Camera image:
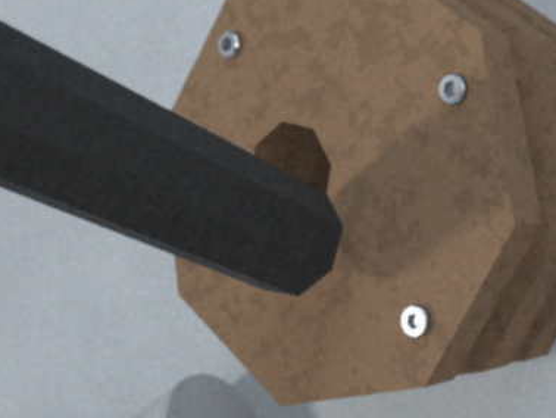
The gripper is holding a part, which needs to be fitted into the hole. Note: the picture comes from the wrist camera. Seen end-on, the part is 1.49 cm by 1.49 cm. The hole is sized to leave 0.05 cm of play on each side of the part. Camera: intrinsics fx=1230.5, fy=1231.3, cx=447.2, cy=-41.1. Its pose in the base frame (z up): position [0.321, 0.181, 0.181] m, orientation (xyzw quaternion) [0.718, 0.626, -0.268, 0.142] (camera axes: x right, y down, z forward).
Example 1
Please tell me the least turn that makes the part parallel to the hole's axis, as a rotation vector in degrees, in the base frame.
[6, 17, 0]
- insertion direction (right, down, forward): [0.56, 0.13, 0.82]
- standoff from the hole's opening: 8.9 mm
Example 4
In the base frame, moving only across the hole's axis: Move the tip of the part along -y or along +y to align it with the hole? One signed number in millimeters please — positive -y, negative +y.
8.6
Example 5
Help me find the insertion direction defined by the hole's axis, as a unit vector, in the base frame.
[0.00, 0.00, -1.00]
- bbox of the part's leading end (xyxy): [251, 189, 341, 295]
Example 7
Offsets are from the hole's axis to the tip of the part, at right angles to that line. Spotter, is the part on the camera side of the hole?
Yes
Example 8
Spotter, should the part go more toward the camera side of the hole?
No
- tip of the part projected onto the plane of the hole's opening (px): (335, 238)
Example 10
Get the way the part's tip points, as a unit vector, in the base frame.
[0.30, -0.11, -0.95]
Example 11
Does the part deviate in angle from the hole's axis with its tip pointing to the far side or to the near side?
far side
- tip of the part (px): (295, 241)
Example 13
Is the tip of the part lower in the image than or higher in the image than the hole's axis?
lower
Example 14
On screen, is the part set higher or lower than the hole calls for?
lower
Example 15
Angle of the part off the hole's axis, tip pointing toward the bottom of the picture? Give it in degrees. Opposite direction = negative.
17
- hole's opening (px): (289, 175)
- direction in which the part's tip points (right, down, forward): [0.46, 0.43, 0.77]
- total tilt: 18°
